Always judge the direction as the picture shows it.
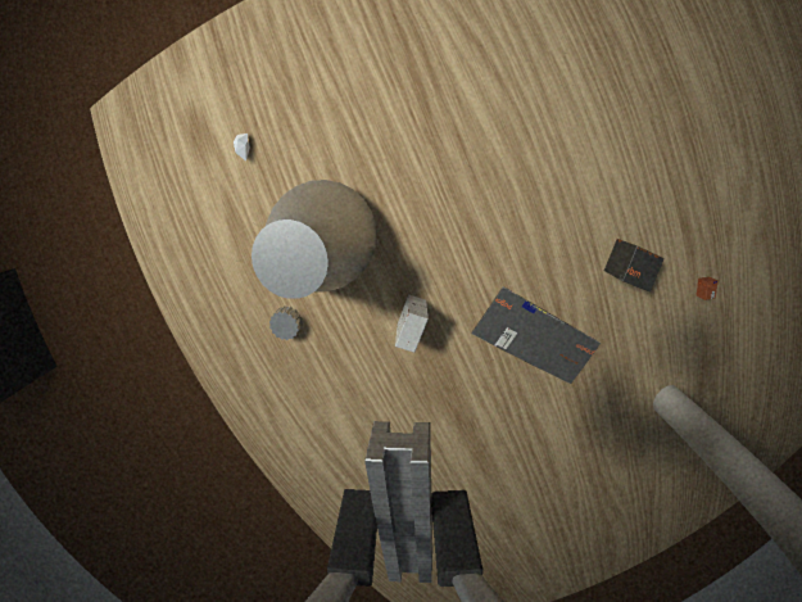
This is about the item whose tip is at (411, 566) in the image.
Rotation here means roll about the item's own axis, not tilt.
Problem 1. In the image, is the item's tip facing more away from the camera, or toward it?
Away

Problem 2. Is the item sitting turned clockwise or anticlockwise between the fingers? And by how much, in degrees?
Clockwise, 4 deg
